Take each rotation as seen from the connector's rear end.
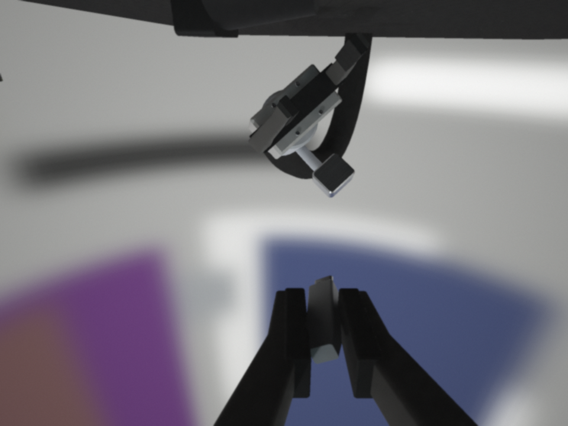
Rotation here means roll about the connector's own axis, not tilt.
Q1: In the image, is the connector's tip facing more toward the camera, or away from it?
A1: away

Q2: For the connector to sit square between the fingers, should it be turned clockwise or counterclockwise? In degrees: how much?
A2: clockwise, 26.0°
